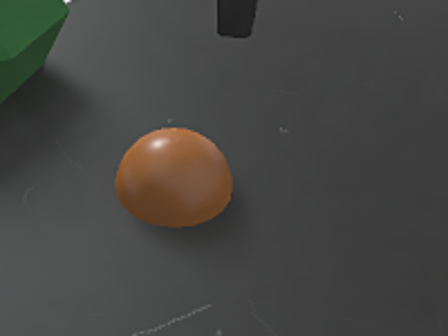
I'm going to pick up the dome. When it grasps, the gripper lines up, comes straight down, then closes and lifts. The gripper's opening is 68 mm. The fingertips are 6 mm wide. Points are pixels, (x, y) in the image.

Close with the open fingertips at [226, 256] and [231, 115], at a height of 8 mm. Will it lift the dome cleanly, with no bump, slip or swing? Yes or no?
No
